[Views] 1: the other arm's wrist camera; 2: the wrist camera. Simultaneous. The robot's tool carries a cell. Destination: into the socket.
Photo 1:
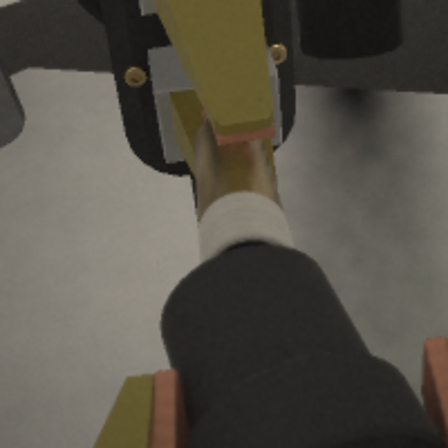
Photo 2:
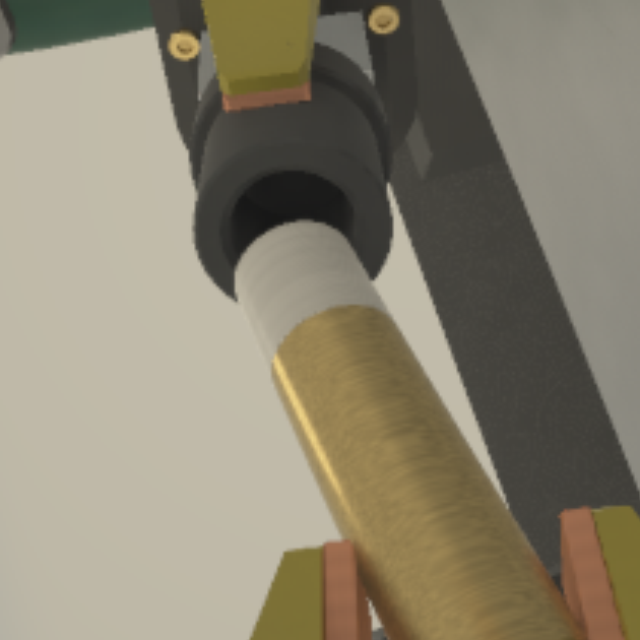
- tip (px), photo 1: [251, 281]
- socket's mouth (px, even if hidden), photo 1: [245, 310]
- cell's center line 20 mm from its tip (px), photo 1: [238, 205]
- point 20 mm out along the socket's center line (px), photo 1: [198, 199]
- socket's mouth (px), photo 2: [293, 233]
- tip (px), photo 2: [293, 271]
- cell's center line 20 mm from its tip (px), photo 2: [374, 430]
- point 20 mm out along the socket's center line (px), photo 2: [298, 357]
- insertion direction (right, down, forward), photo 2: [-0.13, -0.35, 0.93]
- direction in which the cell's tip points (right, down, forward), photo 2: [-0.38, -0.46, 0.80]
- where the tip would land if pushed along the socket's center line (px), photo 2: [292, 251]
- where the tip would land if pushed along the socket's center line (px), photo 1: [261, 303]
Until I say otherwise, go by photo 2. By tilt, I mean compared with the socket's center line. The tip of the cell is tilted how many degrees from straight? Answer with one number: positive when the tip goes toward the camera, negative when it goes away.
+9°
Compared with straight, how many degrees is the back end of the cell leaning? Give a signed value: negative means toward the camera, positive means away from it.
+9°
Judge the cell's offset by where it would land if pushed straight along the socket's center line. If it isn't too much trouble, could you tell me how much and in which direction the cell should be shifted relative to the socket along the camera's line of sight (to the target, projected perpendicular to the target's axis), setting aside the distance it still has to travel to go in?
2 mm toward the camera
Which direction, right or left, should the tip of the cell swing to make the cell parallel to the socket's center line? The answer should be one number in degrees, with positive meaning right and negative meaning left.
15
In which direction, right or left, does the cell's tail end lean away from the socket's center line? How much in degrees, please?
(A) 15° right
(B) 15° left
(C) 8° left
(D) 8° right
A
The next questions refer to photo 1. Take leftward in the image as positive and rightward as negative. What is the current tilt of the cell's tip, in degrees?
7°
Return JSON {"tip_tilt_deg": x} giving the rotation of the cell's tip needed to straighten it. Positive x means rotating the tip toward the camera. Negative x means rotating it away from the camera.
{"tip_tilt_deg": -16}
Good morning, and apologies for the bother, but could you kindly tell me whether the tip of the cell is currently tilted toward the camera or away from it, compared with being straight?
Toward
